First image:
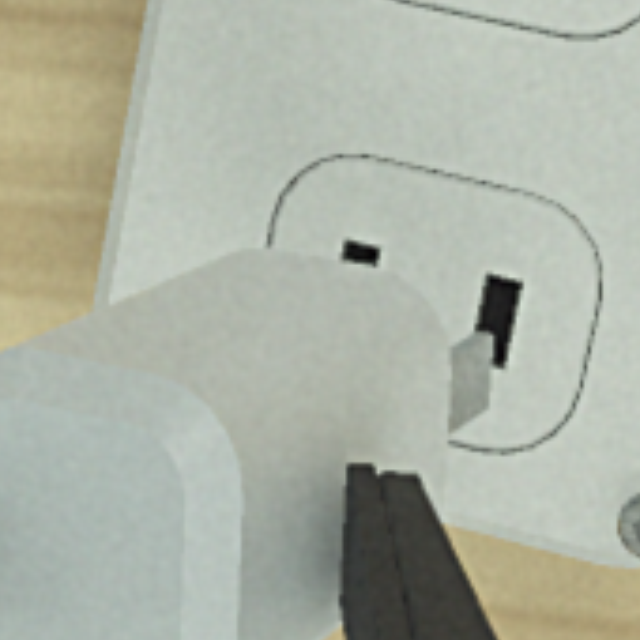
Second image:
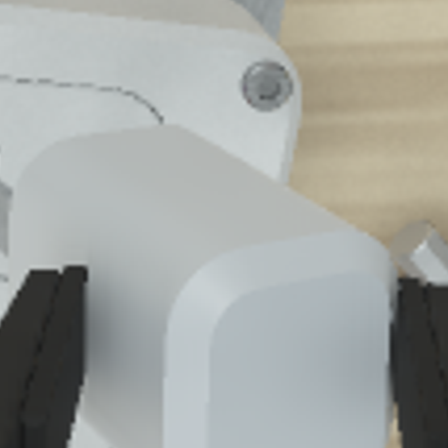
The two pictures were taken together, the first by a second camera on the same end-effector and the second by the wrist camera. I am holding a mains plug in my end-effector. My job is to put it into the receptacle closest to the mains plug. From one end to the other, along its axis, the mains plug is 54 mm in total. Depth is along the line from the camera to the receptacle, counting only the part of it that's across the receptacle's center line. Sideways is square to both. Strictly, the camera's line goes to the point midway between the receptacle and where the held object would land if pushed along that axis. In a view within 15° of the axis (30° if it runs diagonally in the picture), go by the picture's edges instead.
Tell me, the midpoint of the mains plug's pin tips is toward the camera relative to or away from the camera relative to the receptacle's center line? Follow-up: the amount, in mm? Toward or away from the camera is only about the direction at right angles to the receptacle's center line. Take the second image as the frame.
toward, 2.3 mm

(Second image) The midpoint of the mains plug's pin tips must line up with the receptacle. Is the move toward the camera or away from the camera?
away

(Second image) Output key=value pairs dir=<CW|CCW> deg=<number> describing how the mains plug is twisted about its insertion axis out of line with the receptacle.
dir=CCW deg=8

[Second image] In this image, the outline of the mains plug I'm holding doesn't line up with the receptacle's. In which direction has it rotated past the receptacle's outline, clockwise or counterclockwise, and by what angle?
Counterclockwise, 8°.

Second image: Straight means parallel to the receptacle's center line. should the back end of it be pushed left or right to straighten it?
left

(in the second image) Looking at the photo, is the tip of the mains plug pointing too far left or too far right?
It's pointing too far left.
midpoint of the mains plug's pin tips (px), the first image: (414, 355)
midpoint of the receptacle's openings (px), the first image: (424, 304)
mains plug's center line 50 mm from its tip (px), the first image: (102, 536)
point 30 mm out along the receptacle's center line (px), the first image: (364, 398)
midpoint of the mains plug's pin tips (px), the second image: (39, 193)
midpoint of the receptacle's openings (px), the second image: (34, 182)
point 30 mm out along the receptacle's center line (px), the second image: (75, 289)
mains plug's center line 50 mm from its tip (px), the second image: (273, 371)
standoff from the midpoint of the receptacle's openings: 9.0 mm
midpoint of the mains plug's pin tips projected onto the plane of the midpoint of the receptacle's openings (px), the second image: (28, 164)
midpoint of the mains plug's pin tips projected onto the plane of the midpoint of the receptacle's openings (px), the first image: (430, 328)
